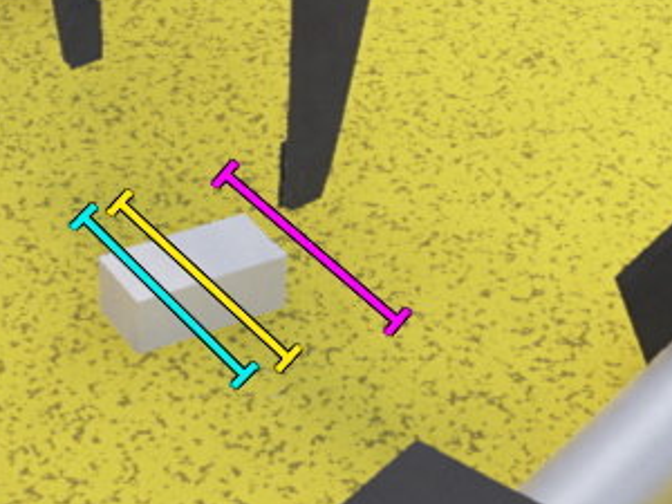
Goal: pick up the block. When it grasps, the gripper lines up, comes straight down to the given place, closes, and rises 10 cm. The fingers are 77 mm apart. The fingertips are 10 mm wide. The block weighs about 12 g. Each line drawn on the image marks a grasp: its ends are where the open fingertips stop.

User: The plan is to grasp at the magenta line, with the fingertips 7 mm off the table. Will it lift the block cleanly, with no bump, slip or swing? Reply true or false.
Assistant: false
